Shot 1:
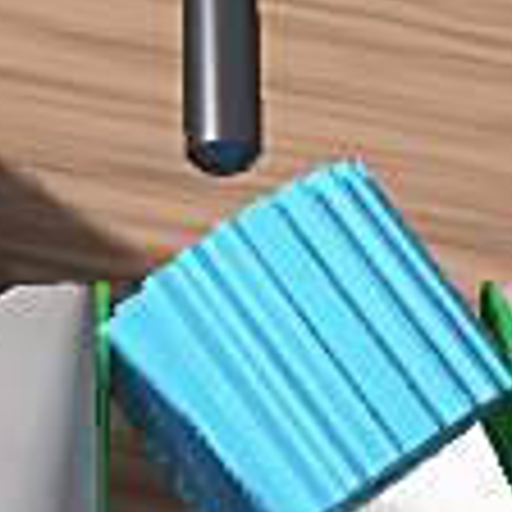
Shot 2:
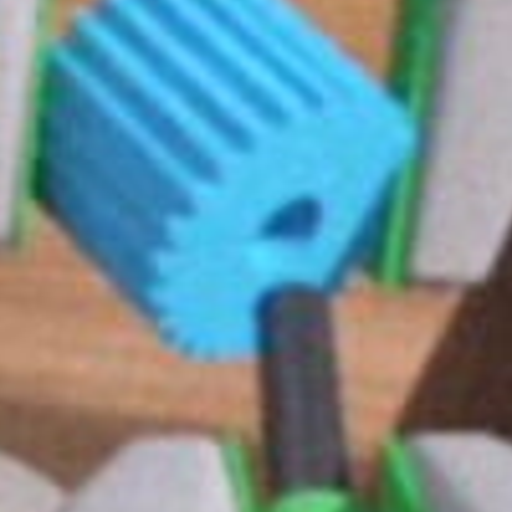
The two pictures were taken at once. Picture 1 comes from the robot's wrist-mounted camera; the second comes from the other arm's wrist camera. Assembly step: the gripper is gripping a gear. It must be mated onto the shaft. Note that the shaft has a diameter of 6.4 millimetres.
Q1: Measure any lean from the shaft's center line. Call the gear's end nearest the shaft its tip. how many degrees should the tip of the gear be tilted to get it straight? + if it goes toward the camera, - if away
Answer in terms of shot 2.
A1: +8.4°

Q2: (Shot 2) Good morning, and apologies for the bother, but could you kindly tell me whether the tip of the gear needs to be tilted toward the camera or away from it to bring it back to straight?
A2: Toward

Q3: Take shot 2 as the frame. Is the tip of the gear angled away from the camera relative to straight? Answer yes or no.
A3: yes

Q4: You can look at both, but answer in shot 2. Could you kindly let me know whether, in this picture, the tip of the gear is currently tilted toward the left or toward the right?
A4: The tip is tilted toward the right.

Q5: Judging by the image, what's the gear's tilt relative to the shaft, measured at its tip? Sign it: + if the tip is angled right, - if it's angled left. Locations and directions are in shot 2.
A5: 33.2°

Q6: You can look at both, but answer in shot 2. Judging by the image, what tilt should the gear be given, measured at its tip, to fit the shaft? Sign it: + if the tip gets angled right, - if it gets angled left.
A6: -33.2°
